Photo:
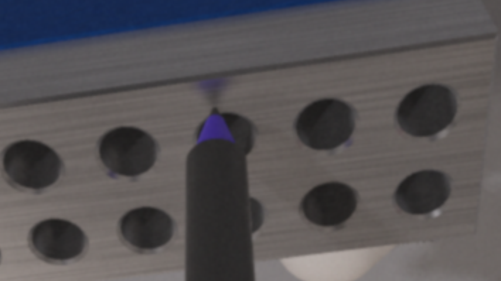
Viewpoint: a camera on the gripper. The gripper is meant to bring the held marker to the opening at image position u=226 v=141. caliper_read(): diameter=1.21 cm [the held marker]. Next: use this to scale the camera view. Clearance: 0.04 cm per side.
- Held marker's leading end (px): [214, 109]
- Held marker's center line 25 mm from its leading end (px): [217, 185]
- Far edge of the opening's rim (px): [227, 165]
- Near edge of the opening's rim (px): [224, 115]
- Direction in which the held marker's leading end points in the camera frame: [-0.02, -0.75, 0.66]
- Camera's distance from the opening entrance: 18.9 cm
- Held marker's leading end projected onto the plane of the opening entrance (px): [214, 106]
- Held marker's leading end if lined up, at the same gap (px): [226, 144]
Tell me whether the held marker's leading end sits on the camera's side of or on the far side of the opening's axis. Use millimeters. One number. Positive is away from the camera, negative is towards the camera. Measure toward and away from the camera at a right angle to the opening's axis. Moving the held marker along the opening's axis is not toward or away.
-8.7
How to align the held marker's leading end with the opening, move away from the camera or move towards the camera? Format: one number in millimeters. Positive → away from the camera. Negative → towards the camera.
8.7
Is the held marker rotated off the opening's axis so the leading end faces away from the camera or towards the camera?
Towards
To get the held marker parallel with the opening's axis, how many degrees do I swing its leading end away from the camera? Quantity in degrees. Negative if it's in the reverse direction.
2.7
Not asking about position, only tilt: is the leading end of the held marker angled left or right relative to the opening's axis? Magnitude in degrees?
Right, 1.0°
